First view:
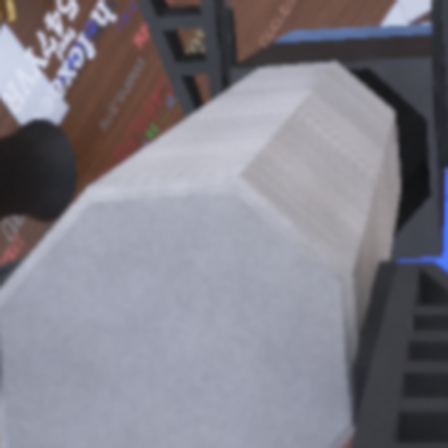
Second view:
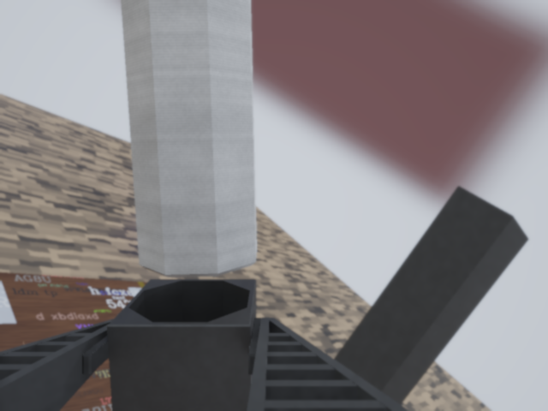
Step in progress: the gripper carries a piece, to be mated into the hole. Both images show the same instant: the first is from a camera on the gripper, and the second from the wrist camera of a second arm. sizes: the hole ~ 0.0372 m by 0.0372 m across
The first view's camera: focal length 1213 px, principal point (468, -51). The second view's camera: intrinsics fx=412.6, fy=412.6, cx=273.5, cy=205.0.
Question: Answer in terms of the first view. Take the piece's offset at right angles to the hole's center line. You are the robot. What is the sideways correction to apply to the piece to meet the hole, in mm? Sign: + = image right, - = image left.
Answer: +4.3 mm
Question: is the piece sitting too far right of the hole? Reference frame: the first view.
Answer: no
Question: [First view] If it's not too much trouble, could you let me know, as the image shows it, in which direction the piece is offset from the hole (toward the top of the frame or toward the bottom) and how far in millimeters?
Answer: Toward the top of the frame, 4.0 mm
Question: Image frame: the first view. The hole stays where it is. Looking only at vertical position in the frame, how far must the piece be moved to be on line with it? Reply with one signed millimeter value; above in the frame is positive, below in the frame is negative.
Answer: -4.0 mm
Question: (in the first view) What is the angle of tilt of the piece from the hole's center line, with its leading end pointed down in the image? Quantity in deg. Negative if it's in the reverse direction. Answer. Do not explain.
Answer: 0
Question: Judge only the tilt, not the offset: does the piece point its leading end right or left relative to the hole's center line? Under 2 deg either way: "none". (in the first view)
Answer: none
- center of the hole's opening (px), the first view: (336, 162)
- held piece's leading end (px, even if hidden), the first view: (305, 155)
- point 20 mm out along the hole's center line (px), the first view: (325, 183)
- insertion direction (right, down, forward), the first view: [-0.01, -0.01, 1.00]
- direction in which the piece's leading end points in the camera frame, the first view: [-0.02, -0.01, 1.00]
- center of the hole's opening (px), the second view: (192, 298)
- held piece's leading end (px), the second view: (201, 260)
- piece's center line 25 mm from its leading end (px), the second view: (197, 181)
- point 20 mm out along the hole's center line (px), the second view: (190, 239)
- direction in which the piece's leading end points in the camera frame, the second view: [0.02, 0.99, 0.15]
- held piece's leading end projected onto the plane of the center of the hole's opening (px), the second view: (202, 303)
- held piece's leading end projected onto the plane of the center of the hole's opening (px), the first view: (314, 142)
